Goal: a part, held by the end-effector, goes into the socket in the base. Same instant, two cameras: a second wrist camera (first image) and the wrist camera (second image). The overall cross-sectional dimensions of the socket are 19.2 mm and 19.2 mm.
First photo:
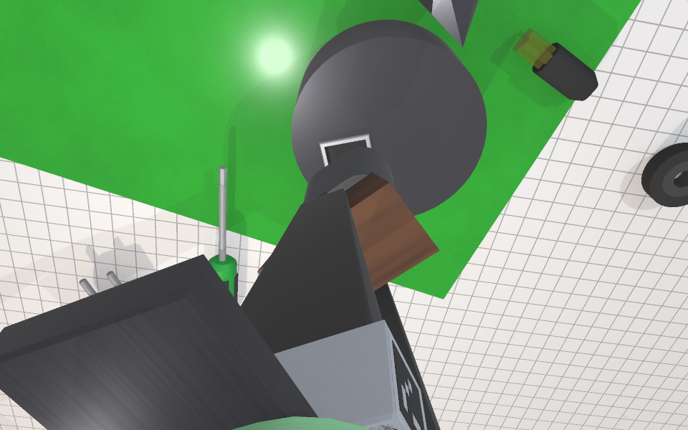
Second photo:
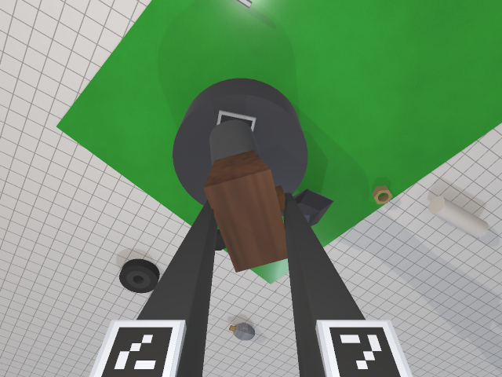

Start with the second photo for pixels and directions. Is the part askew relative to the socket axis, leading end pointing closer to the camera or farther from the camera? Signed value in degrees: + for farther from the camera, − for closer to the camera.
-1
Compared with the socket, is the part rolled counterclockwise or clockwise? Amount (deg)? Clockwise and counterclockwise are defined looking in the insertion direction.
counterclockwise, 26°
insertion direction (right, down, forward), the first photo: [0.00, -0.52, 0.85]
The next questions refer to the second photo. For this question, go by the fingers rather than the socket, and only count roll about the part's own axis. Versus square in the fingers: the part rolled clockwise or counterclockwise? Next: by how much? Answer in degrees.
counterclockwise, 13°
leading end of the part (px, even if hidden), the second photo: x=232, y=139
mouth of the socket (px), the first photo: x=348, y=162
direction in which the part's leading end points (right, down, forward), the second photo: [-0.14, -0.55, 0.82]
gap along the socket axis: 12.1 mm
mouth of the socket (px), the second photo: x=234, y=132
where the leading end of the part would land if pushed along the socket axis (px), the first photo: x=348, y=162
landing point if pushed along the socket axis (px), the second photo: x=233, y=132
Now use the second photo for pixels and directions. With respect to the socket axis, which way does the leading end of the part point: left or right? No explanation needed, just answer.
left
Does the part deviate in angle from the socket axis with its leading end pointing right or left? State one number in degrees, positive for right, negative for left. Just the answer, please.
-8
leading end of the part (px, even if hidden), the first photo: x=349, y=174
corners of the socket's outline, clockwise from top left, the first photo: x=324, y=146, x=365, y=139, x=372, y=176, x=332, y=183
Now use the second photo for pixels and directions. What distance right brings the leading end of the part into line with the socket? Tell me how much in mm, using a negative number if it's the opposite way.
0.4
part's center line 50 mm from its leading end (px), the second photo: x=242, y=185
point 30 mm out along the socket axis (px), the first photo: x=349, y=193
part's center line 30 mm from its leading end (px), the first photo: x=348, y=199
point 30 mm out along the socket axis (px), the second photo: x=232, y=153
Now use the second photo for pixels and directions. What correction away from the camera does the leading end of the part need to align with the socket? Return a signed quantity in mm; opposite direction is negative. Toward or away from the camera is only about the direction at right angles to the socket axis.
0.0
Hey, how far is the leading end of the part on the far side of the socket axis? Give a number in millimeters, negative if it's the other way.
0.0
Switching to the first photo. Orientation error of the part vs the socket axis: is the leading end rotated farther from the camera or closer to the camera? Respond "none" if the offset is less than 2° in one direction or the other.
farther
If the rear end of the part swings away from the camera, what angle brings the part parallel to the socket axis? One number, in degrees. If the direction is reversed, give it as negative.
8
